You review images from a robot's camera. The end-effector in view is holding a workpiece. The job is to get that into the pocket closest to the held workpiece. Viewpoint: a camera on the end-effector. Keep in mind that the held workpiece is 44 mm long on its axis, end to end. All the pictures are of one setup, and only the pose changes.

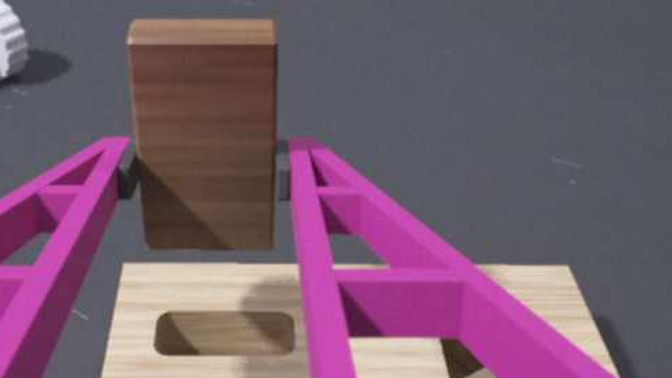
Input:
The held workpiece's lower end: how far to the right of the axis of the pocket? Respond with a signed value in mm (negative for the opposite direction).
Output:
-2.2
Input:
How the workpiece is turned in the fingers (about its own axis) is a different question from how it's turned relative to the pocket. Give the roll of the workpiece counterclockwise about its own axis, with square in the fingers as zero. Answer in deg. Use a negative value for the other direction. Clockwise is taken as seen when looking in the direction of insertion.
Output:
0
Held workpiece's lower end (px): (210, 239)
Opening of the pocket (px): (224, 333)
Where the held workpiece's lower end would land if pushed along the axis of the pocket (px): (213, 330)

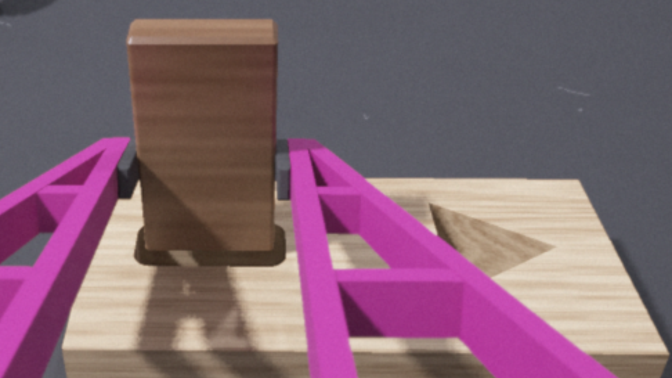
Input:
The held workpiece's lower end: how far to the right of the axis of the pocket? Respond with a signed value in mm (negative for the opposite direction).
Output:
0.0
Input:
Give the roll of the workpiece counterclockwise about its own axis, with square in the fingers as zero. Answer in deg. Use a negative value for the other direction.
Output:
0
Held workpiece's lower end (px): (210, 239)
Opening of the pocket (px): (210, 243)
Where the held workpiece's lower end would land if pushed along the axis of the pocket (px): (210, 243)

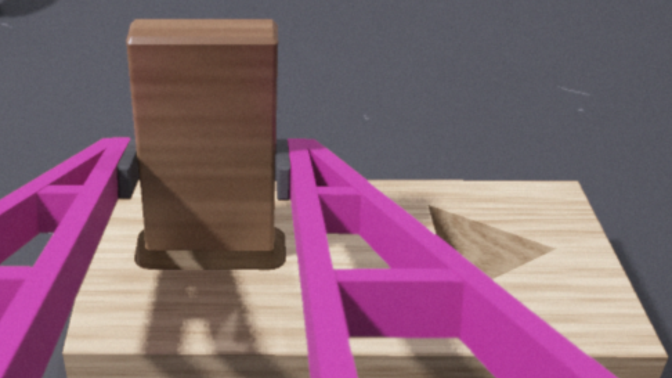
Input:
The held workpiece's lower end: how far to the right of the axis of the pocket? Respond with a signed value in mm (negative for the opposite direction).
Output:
0.0
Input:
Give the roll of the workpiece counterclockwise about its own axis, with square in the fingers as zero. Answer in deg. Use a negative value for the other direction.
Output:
0
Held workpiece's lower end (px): (210, 239)
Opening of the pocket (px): (210, 247)
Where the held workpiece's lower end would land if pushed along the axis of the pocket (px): (210, 247)
